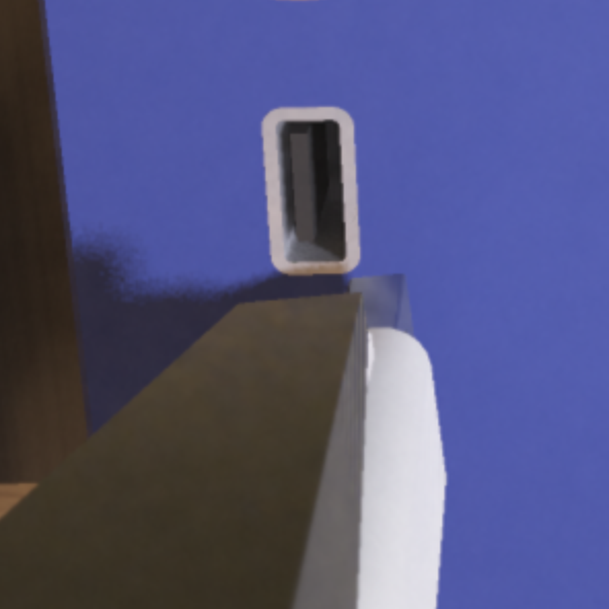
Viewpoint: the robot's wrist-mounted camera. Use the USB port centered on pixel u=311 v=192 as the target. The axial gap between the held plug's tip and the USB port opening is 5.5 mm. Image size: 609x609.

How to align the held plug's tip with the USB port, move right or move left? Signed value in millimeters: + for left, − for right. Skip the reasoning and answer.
8.5
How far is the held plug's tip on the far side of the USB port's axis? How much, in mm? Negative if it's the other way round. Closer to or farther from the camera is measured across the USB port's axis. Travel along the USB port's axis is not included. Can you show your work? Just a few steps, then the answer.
Leading end at (386, 341), USB port at (311, 192)
Gap along the axis ≈ 5.5 mm
Pushed straight in, it lands at (392, 308)
Its miss has a component of 98.3 px away from the camera
Scale that way ≈ 11.0 px/mm
Offset = 98.3 / 11.0 = 8.9 mm
Answer: 8.9
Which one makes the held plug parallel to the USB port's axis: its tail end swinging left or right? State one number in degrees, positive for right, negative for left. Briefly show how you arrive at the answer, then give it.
Leading end at (386, 341)
10 mm back along its center line: (376, 408)
If it were straight, that would be at (376, 408)
The difference has a component of 0.0 px left
At about 13.53 px/mm, that's 0.0 / 13.53 = 0.0 mm
Its tail end leans asin(0.0 / 10) = 0° that way
Answer: 0
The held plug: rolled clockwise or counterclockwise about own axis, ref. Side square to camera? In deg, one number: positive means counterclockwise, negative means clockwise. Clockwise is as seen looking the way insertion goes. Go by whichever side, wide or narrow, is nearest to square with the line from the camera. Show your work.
Across its leading end, its midline runs from (358, 344) to (414, 338)
Square to the camera, that would run from (358, 337) to (414, 344)
So it's rolled about 15° counterclockwise
Answer: 15
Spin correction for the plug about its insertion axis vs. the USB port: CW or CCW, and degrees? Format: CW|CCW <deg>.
CW 5
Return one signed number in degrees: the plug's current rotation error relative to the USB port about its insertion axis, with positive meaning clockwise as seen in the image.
-5
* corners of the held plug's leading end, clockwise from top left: (348, 277), (405, 271), (423, 403), (368, 409)
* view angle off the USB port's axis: 25°
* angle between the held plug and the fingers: 1°
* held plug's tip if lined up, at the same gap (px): (303, 221)
